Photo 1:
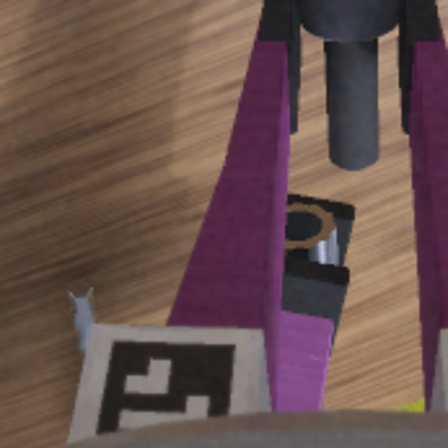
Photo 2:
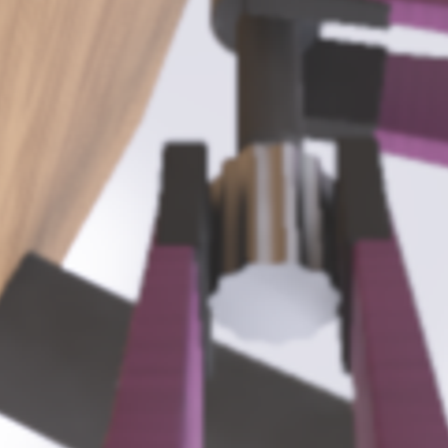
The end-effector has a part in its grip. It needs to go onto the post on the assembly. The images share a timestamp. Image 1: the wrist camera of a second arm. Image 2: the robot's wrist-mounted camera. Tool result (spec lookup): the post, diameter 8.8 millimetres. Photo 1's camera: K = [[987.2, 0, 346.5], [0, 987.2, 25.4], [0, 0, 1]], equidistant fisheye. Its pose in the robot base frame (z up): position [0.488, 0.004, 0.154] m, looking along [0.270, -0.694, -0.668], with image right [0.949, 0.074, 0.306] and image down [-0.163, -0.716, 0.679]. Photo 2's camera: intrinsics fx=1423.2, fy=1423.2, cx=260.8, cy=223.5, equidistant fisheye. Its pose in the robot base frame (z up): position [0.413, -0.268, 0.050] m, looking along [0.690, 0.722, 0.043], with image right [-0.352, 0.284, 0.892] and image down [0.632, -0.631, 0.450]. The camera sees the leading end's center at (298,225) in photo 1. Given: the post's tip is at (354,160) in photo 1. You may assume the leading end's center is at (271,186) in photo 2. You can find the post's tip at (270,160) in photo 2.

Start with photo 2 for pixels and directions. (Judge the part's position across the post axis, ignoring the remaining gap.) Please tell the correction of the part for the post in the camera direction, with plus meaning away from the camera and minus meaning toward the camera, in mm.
+10.7 mm

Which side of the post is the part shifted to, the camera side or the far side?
The camera side, 10.7 mm.
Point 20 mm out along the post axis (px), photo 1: (356,248)
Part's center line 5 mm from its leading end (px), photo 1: (299,246)
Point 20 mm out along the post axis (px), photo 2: (273,281)
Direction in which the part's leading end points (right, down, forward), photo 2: [-0.01, -0.74, 0.67]
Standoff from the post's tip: 14.8 mm
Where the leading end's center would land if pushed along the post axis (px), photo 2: (269,98)
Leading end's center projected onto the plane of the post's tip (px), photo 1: (293,159)

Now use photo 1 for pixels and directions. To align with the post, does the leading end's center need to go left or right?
Right

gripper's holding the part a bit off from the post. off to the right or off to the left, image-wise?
to the left
